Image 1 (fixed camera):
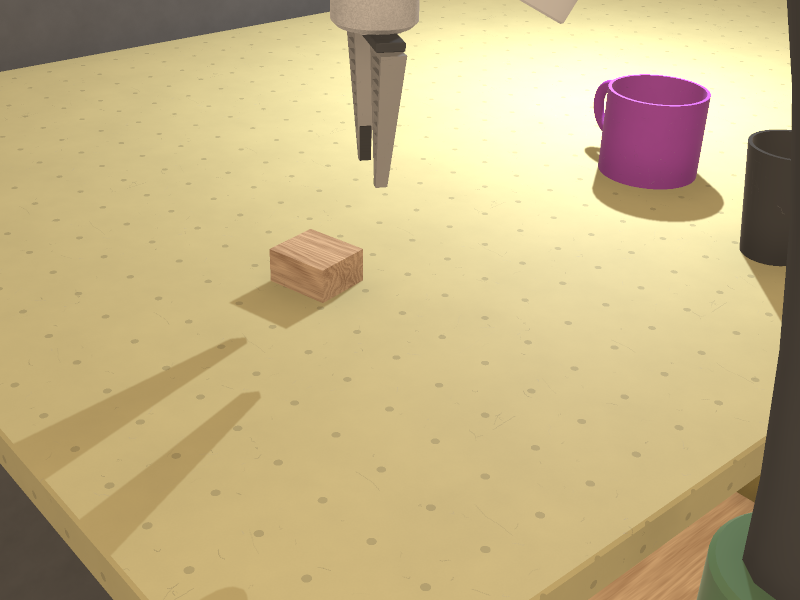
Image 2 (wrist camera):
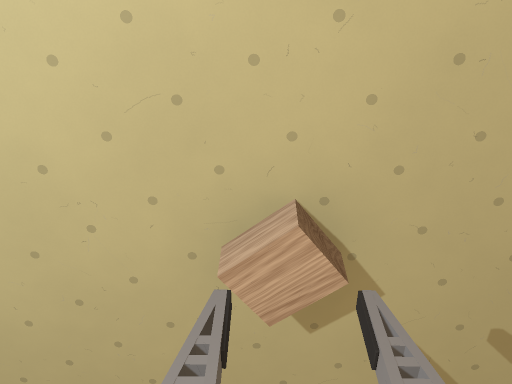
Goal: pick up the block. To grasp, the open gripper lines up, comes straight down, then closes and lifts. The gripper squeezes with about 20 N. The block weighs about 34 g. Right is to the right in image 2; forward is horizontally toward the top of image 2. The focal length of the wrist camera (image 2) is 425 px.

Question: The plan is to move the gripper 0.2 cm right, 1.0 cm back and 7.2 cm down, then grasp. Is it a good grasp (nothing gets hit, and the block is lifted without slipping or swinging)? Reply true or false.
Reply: false

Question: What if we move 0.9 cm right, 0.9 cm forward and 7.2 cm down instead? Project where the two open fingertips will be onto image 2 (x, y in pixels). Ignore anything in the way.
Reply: [260, 180] and [350, 180]

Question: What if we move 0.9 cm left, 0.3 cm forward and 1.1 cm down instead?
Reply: [209, 270] and [327, 271]

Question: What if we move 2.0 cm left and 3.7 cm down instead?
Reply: [191, 236] and [293, 237]
